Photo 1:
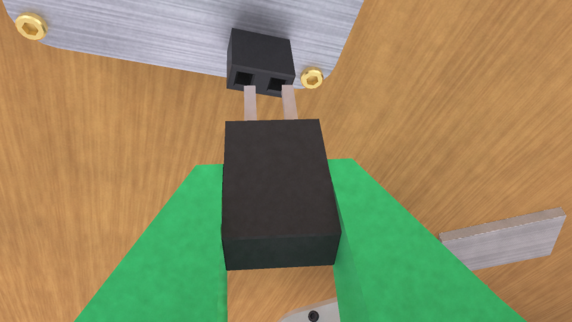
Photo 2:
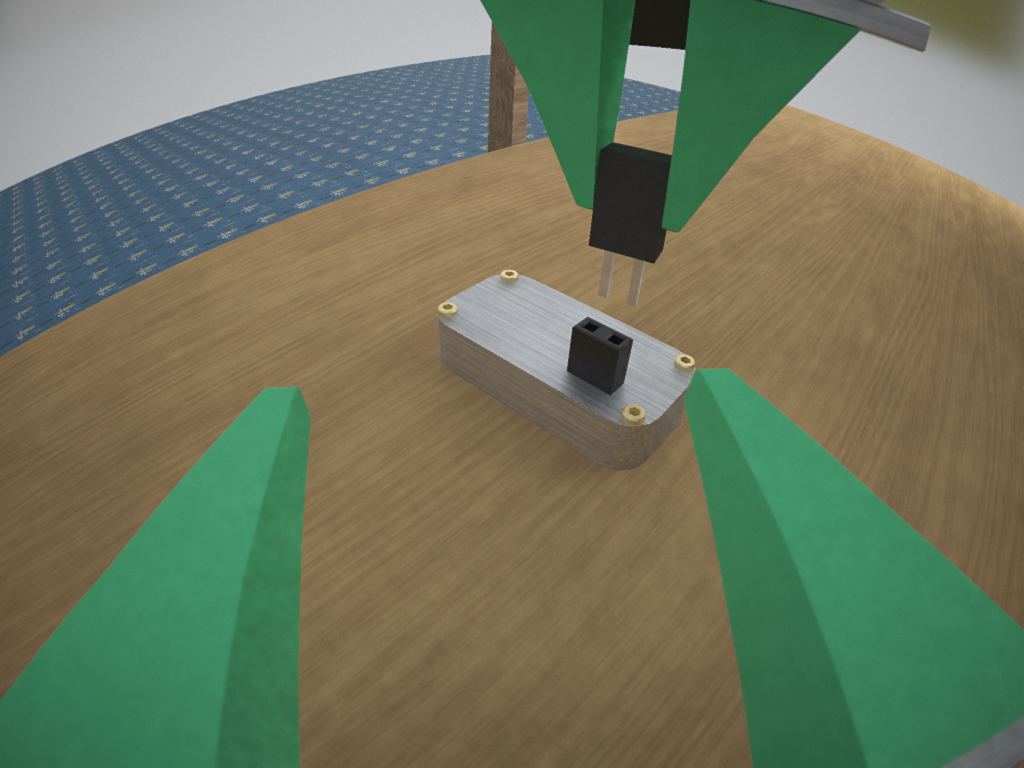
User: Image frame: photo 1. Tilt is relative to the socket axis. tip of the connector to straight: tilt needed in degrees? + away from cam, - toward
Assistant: -2°

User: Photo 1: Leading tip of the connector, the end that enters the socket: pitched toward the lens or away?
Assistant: Away

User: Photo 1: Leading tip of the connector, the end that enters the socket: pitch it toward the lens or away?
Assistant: Toward the lens

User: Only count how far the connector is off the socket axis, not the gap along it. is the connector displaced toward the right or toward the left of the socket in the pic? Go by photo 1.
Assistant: toward the right

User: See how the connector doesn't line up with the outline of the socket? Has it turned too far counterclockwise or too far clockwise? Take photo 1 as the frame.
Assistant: counterclockwise

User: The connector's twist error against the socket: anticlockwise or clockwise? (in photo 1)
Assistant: The twist error is anticlockwise.

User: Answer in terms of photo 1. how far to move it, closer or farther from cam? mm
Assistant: farther, 5 mm
